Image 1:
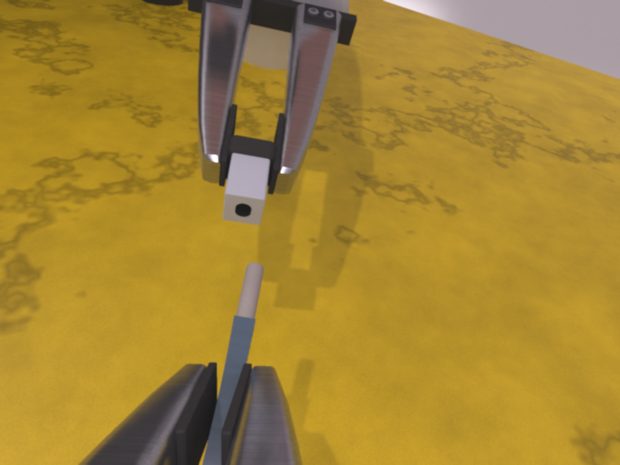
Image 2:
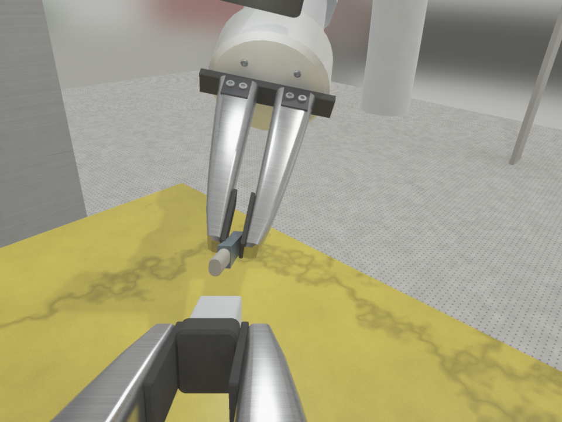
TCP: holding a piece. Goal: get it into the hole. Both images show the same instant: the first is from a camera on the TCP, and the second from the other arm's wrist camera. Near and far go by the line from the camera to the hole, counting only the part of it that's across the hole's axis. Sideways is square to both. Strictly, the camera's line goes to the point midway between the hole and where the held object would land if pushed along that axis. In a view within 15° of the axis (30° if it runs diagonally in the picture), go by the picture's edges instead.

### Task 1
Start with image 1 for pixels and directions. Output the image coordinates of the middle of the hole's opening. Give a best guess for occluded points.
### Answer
[243, 210]

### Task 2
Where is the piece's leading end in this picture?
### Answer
[255, 267]

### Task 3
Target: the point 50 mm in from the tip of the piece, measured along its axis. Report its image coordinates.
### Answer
[221, 434]

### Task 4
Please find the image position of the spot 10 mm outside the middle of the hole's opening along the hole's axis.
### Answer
[239, 232]

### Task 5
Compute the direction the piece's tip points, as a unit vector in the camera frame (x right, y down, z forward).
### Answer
[0.12, -0.85, 0.51]

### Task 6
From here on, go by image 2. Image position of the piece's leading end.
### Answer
[214, 267]

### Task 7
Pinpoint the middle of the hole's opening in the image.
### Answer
[221, 318]

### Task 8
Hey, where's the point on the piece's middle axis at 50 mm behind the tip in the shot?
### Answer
[235, 243]

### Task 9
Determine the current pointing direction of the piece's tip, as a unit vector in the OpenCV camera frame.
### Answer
[-0.07, 0.12, -0.99]

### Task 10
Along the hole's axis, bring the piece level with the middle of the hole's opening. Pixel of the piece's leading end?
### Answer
[201, 294]

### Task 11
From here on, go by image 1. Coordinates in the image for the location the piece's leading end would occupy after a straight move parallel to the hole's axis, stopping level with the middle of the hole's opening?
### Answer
[263, 198]

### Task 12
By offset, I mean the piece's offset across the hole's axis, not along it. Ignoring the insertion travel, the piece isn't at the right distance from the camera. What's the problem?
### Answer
It's too close to the camera.

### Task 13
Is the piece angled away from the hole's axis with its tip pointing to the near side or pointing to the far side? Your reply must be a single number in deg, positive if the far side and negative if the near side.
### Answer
-4

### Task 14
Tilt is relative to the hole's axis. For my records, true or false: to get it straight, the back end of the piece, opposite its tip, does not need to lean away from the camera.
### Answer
True

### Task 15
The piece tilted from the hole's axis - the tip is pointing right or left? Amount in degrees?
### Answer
Right, 4 deg

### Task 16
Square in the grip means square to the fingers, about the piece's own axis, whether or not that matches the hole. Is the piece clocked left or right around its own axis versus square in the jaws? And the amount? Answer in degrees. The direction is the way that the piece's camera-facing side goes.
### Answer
Right, 8 deg

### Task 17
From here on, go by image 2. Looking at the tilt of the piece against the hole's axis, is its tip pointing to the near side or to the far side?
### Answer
Near side

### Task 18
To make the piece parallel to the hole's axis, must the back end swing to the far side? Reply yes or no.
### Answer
No

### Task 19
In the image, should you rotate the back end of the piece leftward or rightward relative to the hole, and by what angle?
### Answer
Leftward, 5°

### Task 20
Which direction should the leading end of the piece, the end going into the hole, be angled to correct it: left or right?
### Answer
right

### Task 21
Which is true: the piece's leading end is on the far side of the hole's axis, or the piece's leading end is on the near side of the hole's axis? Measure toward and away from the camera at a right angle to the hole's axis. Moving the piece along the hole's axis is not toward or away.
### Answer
Near side

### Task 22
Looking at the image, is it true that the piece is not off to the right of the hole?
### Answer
Yes

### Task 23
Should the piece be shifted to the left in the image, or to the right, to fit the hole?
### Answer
It should be shifted to the right.
